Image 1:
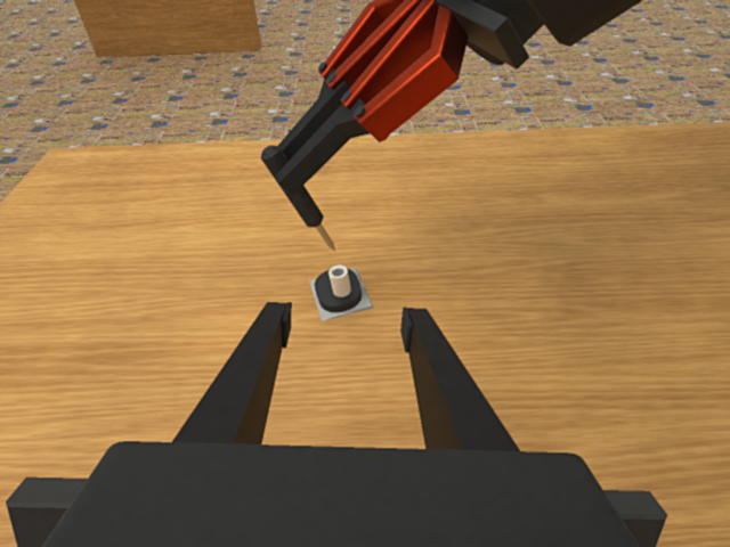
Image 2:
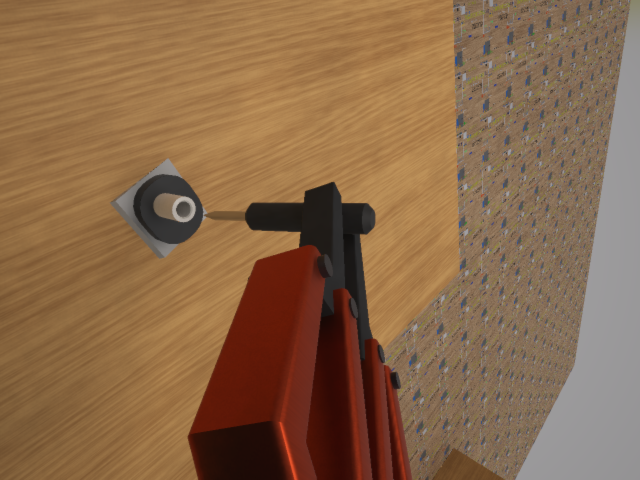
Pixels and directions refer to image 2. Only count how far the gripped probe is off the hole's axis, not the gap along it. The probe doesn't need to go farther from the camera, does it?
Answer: Yes, it does.
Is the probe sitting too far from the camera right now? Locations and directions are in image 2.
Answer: No
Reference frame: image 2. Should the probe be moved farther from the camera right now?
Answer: Yes
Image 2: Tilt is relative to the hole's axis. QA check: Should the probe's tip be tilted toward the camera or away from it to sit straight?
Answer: The tip should be tilted 16° away from the camera.
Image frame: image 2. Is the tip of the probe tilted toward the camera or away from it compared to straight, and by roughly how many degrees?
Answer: Toward the camera, 16°
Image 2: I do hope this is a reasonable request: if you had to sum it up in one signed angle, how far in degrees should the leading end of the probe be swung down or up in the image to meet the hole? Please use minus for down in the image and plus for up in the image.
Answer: +9°
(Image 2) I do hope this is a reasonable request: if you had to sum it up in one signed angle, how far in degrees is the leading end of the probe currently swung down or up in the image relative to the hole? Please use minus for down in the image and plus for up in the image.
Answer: -9°
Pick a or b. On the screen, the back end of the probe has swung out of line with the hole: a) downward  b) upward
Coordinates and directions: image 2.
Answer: b
